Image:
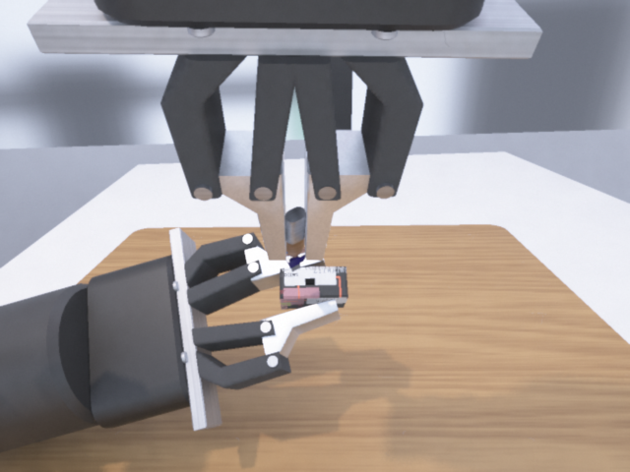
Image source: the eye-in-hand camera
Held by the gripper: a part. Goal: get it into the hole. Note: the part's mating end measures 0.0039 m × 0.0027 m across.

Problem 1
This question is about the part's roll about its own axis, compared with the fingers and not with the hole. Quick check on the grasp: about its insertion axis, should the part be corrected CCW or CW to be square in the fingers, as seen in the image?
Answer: CW
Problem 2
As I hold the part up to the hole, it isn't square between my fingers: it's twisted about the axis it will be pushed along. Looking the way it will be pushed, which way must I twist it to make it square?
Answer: Clockwise
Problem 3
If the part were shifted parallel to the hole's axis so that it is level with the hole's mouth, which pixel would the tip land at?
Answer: (295, 279)
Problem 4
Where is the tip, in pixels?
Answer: (294, 267)
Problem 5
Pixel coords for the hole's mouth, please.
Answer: (310, 281)
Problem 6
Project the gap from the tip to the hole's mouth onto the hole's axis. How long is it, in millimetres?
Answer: 16.3 mm
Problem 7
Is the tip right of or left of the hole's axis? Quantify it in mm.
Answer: Left, 6.8 mm
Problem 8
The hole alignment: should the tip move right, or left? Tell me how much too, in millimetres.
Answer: Right, 6.8 mm
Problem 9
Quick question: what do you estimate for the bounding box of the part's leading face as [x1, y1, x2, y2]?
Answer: [289, 262, 300, 272]
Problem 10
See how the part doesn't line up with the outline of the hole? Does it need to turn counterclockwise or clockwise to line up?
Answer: clockwise
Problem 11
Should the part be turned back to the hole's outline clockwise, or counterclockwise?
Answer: clockwise
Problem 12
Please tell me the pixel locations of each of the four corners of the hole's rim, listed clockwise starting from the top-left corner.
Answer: (305, 278), (314, 278), (315, 285), (305, 285)
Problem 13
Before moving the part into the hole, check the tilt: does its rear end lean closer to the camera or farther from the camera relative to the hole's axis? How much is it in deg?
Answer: Closer, 2°
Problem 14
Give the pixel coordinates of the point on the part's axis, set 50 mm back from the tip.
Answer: (295, 219)
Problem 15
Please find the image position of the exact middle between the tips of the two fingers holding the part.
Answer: (295, 237)
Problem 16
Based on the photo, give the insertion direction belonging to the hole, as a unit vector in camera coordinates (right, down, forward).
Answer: [-0.05, 0.37, 0.93]
